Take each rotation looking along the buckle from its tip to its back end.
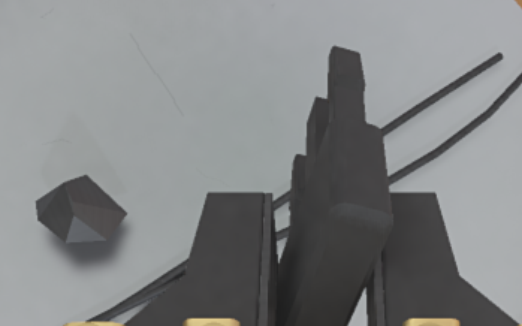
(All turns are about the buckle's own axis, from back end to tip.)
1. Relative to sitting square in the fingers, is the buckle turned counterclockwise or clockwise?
counterclockwise
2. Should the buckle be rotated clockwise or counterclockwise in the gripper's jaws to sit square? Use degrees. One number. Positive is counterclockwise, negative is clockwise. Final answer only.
-17
